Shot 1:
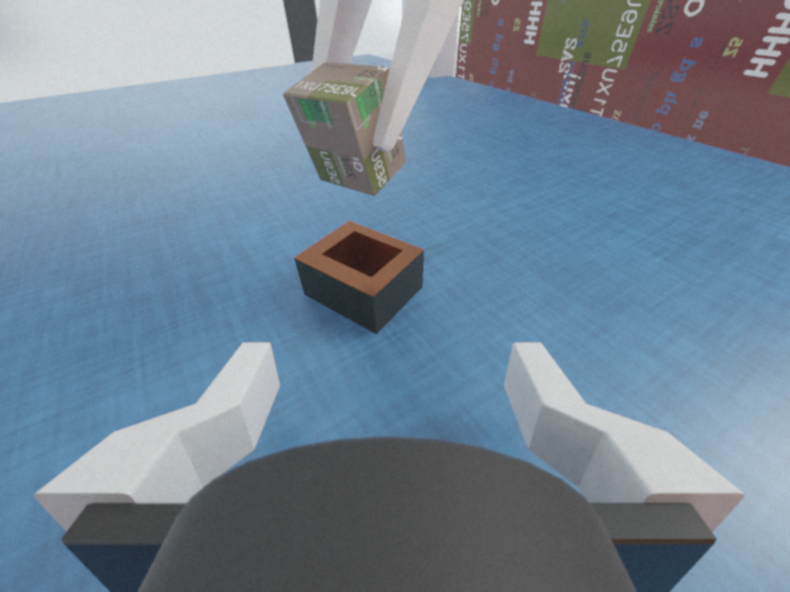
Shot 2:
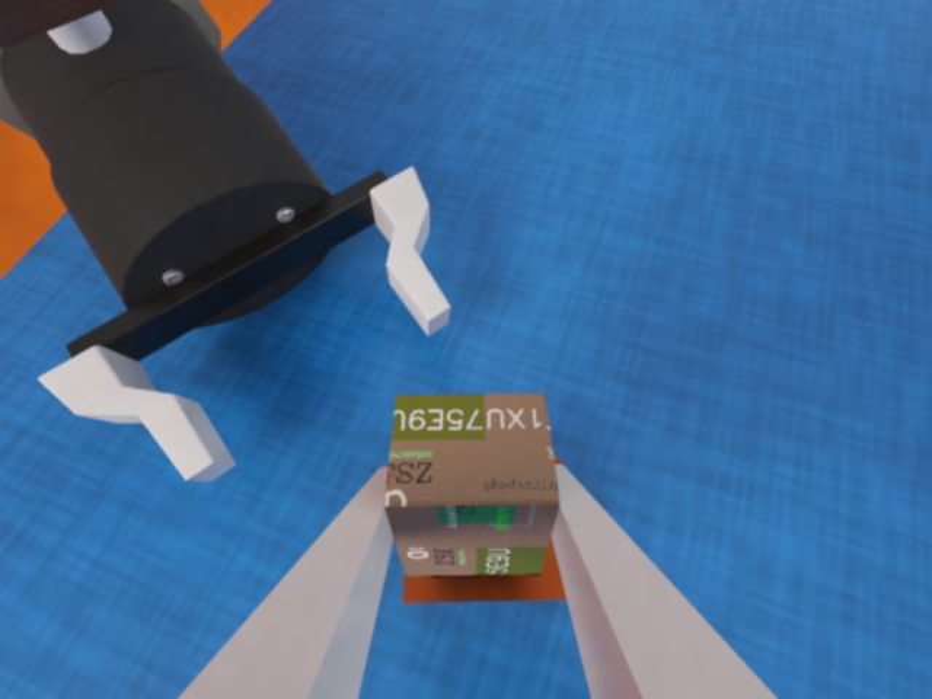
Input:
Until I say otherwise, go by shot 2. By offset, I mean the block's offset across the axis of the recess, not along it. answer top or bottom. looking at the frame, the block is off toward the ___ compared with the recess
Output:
bottom

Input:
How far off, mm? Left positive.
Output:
2.1 mm

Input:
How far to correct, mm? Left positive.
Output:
-2.1 mm

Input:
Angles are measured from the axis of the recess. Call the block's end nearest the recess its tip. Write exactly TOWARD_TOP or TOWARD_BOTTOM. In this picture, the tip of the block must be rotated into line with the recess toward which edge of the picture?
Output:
TOWARD_TOP

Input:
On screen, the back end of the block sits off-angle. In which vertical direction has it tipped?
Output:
Up
